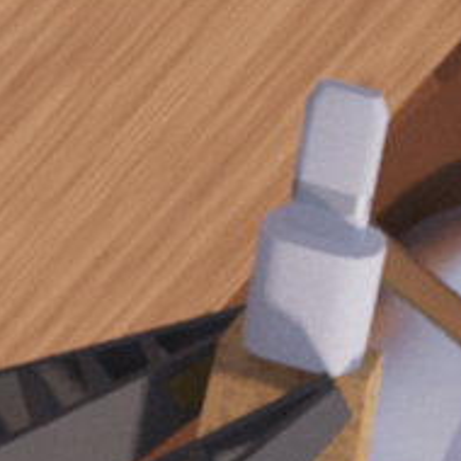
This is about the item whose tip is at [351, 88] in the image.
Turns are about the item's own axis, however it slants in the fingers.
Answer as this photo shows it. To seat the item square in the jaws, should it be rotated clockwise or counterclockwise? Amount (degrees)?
Counterclockwise, 31°
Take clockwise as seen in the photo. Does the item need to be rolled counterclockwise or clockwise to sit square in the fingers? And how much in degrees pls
Counterclockwise, 31°
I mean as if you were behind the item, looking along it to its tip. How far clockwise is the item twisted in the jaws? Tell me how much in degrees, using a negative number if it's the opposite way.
-31
